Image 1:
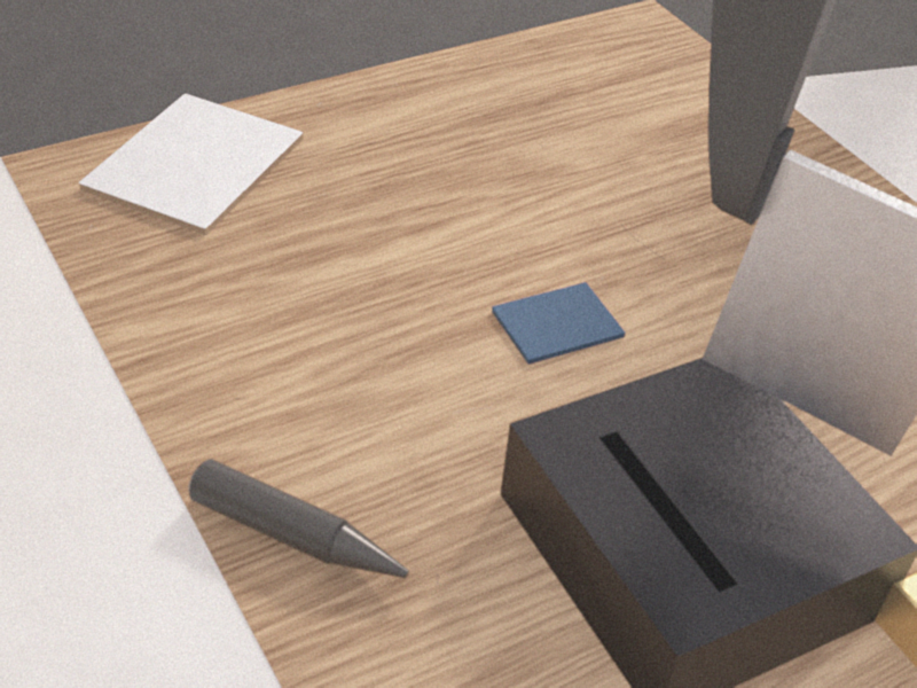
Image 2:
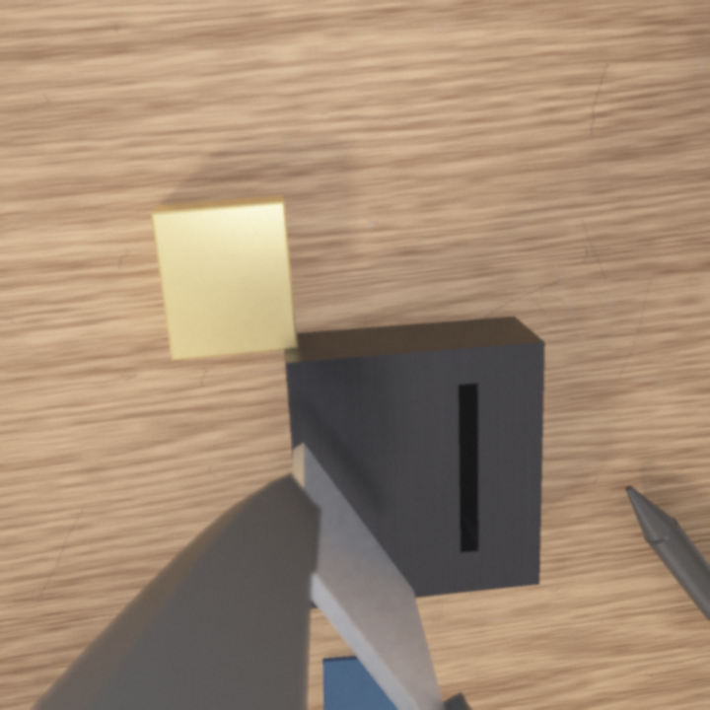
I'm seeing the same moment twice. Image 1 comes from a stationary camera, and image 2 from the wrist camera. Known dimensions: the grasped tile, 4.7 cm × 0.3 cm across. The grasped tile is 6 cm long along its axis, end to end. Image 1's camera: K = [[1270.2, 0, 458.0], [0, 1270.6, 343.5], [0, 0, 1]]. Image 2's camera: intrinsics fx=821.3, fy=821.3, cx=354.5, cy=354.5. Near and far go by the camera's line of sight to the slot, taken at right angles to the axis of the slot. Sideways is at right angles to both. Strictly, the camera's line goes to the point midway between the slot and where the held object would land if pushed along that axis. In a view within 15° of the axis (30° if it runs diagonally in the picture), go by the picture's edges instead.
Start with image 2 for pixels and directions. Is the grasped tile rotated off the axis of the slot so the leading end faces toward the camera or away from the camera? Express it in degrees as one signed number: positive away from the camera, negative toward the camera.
5
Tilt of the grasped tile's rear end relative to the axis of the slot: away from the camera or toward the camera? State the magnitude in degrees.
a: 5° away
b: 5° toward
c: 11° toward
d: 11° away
b
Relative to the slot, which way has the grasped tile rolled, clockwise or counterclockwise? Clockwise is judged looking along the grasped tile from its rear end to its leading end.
counterclockwise
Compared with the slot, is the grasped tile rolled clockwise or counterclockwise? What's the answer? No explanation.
counterclockwise
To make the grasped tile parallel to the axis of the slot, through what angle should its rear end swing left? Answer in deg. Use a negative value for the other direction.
-1
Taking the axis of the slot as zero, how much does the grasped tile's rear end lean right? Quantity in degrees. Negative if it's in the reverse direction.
-1
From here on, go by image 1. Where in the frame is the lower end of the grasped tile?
(796, 403)
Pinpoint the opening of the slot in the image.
(665, 506)
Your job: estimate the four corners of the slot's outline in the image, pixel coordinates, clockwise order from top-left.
(599, 437), (616, 430), (738, 583), (719, 591)
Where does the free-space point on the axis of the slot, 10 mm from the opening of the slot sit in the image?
(673, 478)
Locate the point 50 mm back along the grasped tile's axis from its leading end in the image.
(878, 241)
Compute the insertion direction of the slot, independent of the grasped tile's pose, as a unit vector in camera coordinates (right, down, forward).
[-0.06, 0.72, 0.69]
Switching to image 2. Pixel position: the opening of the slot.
(469, 470)
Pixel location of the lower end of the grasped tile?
(354, 521)
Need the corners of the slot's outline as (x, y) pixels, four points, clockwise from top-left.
(458, 385), (478, 383), (478, 551), (460, 552)
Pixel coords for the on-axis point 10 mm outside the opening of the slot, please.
(478, 487)
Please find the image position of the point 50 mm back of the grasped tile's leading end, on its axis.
(372, 636)
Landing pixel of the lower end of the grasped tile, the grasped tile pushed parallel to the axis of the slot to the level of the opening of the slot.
(346, 485)
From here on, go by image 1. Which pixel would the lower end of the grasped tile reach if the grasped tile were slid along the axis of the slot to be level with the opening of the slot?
(776, 459)
